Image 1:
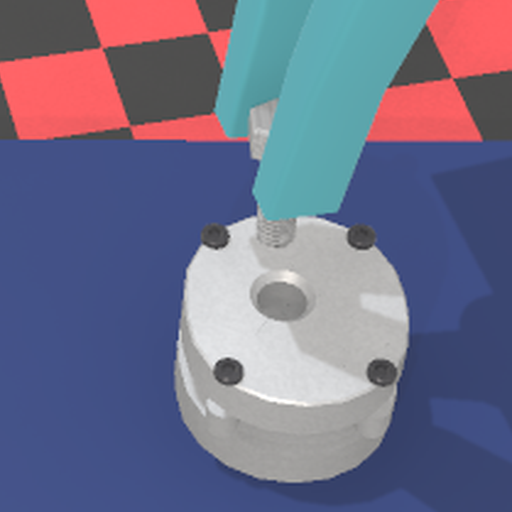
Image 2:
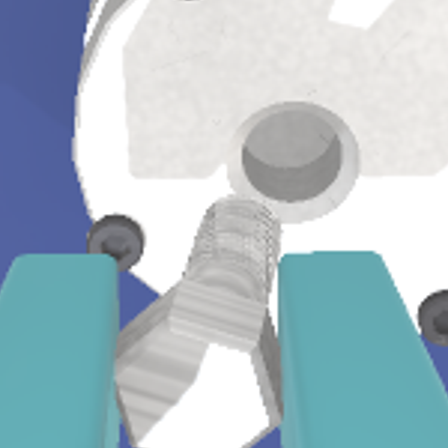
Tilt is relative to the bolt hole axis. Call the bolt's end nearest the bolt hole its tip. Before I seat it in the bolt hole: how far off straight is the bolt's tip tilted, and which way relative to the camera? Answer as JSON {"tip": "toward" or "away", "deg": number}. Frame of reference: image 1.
{"tip": "toward", "deg": 8.2}
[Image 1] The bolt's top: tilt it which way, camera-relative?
Toward the camera.
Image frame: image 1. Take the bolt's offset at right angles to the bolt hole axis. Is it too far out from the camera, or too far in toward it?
Too far out from the camera, 3.2 mm.
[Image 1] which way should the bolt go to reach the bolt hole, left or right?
right
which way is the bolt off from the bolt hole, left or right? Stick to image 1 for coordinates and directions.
left
